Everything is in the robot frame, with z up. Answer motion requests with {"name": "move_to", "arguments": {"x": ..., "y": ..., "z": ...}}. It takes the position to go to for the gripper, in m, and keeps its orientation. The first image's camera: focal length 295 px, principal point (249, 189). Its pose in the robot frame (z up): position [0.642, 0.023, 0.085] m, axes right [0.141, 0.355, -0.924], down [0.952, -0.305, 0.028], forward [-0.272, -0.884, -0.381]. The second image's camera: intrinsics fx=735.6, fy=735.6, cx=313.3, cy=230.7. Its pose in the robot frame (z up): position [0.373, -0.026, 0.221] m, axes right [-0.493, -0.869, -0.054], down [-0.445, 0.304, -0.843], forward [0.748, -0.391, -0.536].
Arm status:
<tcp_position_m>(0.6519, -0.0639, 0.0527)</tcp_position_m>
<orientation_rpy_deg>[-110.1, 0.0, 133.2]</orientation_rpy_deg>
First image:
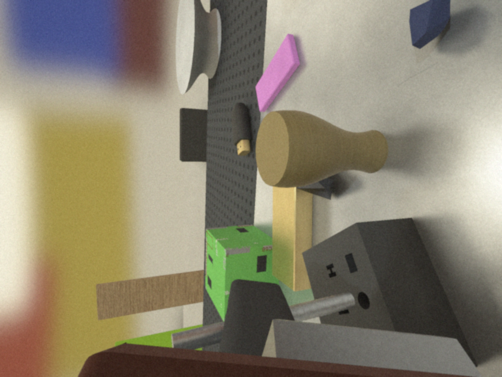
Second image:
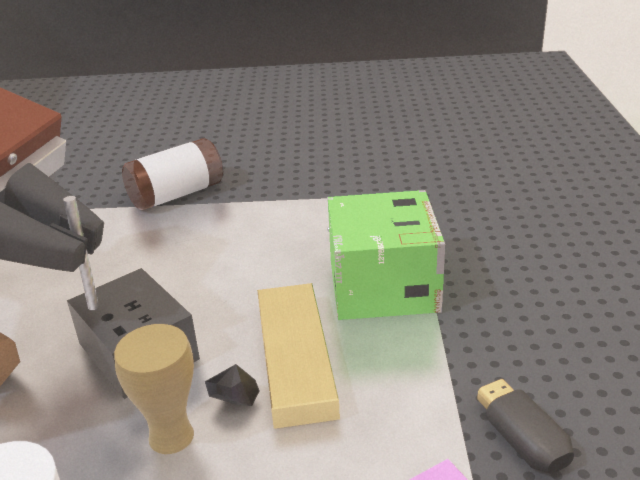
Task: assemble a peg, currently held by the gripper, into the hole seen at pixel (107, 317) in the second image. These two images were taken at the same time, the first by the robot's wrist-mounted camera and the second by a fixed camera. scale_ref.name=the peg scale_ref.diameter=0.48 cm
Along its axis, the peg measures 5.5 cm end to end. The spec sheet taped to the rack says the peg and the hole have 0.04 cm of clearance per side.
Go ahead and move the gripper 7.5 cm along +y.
{"name": "move_to", "arguments": {"x": 0.6519, "y": 0.0111, "z": 0.0527}}
